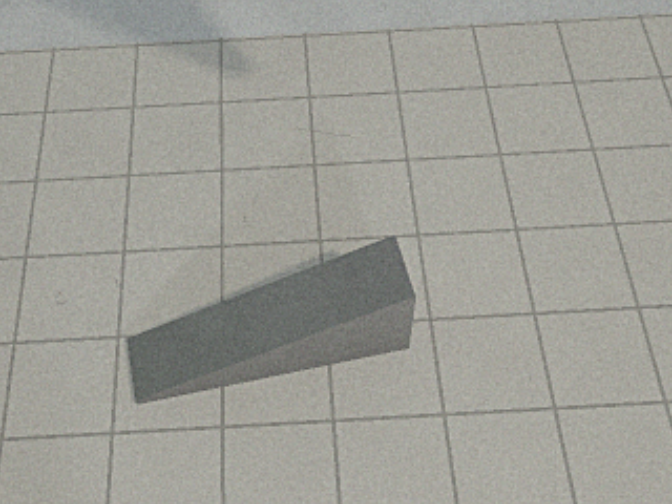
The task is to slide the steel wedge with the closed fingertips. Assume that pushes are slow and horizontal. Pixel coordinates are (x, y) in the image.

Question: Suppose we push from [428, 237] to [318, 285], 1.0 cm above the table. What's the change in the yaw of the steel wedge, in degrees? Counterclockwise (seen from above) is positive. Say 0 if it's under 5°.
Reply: 0
